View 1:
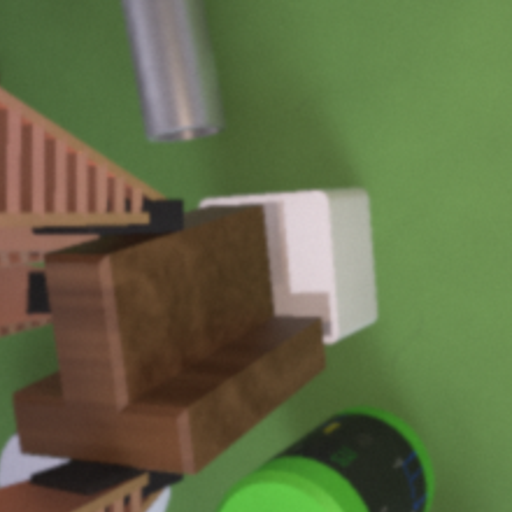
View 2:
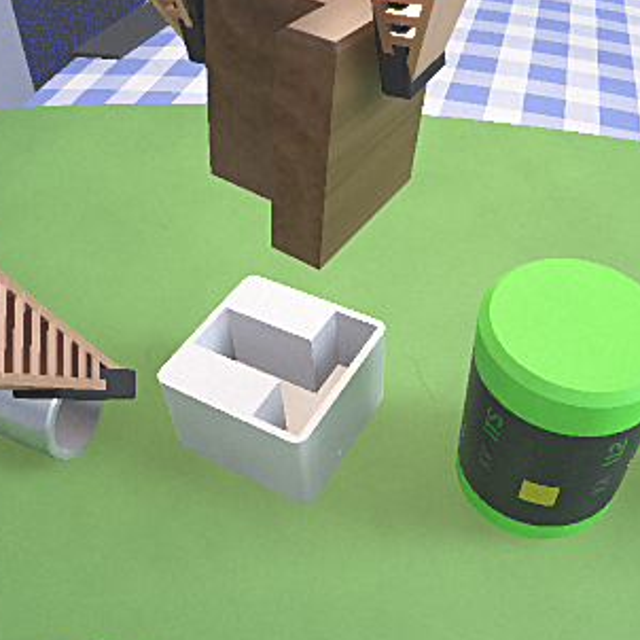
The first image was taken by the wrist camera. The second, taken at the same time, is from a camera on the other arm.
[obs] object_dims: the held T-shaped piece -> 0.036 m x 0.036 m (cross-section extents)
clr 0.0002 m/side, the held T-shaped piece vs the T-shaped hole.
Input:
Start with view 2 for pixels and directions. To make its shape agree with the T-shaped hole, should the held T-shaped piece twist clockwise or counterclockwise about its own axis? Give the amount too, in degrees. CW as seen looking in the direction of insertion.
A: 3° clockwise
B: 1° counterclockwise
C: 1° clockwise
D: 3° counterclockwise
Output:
D

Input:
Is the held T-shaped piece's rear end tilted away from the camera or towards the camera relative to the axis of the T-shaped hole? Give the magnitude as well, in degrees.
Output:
Towards, 4°

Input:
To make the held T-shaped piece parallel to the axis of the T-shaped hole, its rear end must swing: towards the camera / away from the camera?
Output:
Away

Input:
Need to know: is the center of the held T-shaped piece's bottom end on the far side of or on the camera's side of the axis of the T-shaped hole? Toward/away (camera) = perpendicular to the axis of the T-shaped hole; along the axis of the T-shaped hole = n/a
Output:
Far side

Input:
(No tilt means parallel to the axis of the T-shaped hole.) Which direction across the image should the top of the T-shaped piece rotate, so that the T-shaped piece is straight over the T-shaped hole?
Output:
Left
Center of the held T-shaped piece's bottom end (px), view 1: (248, 283)
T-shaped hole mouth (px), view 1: (266, 269)
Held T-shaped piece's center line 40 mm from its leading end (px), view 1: (120, 346)
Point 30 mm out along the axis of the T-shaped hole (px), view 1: (196, 287)
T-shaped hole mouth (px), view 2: (272, 350)
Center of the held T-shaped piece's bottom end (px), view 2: (295, 192)
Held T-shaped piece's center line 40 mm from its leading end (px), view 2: (304, 23)
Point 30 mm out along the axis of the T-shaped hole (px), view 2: (258, 249)
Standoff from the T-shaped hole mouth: 34 mm
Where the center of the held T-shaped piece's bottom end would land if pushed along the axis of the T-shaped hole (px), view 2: (305, 305)
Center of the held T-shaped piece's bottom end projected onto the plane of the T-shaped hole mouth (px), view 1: (320, 263)
